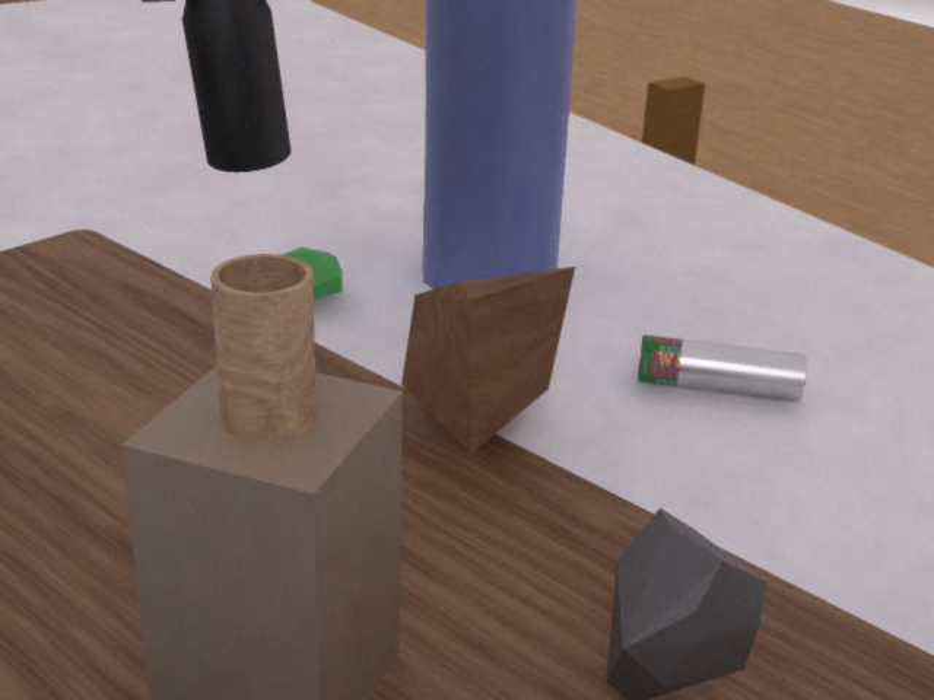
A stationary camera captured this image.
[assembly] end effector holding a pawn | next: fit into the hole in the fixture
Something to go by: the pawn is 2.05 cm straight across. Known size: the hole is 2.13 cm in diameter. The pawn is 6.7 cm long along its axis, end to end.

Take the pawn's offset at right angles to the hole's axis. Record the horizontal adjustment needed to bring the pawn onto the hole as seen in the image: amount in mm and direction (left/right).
1.8 mm right
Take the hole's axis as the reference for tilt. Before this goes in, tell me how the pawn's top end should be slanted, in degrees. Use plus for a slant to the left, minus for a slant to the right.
-6°
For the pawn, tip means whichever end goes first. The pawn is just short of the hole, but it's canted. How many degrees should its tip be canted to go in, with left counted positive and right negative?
+6°
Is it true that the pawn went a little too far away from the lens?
Yes
